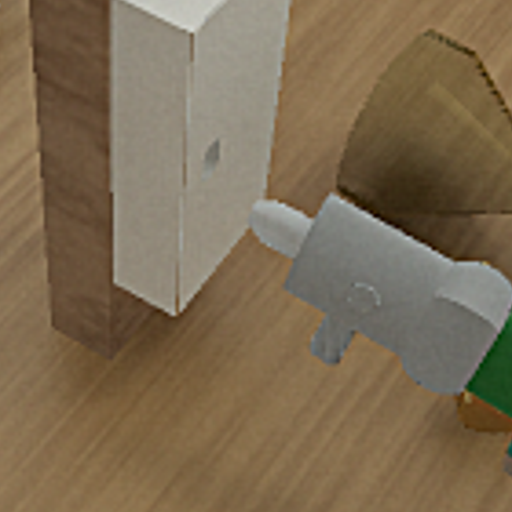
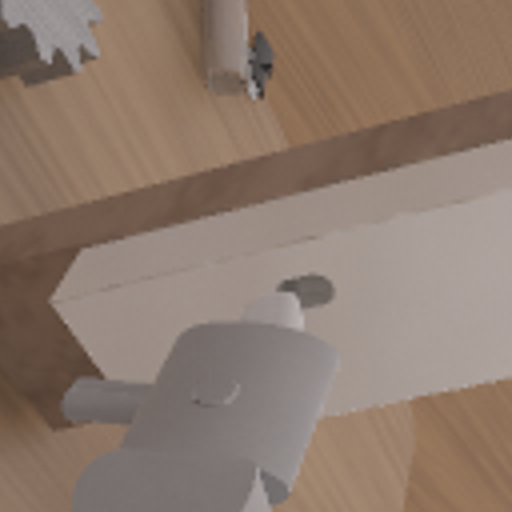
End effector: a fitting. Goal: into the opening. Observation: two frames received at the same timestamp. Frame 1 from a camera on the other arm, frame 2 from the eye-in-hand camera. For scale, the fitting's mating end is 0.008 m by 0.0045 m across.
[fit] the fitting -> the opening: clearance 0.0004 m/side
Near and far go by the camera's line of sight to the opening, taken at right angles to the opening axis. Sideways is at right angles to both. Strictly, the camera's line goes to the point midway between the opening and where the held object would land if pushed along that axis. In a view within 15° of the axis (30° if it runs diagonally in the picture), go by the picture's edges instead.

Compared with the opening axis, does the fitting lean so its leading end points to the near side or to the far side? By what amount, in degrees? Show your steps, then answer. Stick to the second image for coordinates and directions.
Leading end at x=282, y=298
30 mm back along its center line: x=203, y=469
If it were straight, that would be at x=228, y=455
The difference has a component of 22.6 px to the far side
At about 6.21 px/mm, that's 22.6 / 6.21 = 3.6 mm
Its tail end leans asin(3.6 / 30) = 7° that way, so its leading end points to the near side
=> 7° to the near side
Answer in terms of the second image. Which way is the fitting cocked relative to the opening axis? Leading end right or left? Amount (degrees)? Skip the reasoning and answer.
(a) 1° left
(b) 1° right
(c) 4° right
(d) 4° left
c
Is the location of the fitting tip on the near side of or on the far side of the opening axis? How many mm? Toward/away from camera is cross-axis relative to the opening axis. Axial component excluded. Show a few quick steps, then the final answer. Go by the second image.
The second image: leading end at x=282, y=298, opening at x=305, y=292
The first image: leading end at x=252, y=211, opening at x=210, y=161
Let g be the gap along the axis, d the offset away from the second image's camera, and s the offset to the right in the second image
s ≈ -2.7 mm
In the second image it looks 1.7 mm out along the axis: 0.6 g + 0.8 d + 0.01 s = 1.7
In the first image it looks 9.6 mm out along the axis: 0.95 g + 0.31 d - 0.07 s = 9.6
Solving: g = 12.2 mm, d = -7.0 mm
=> 7.0 mm to the near side
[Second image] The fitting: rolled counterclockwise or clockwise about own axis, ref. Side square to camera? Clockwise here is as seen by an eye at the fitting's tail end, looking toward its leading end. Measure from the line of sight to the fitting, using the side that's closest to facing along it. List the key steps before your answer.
Across its leading end, its midline runs from x=266, y=297 to x=297, y=299
Square to the camera, that would run from x=266, y=291 to x=297, y=305
So it's rolled about 29° counterclockwise
=> Counterclockwise
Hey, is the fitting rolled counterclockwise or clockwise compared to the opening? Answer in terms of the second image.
Clockwise
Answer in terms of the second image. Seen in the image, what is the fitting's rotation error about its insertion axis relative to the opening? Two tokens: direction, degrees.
clockwise 15
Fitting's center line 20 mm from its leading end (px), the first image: x=360, y=273
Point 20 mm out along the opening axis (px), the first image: x=314, y=214
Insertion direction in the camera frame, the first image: [-0.85, -0.44, 0.28]
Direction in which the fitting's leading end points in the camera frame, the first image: [-0.86, -0.49, 0.15]
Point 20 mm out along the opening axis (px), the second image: x=277, y=380
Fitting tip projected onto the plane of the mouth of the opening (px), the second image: x=299, y=248
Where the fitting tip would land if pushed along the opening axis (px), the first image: x=188, y=178
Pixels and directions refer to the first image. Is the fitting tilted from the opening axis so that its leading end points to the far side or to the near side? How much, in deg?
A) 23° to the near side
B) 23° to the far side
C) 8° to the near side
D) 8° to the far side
C
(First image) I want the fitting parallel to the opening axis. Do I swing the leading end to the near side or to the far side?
Far side
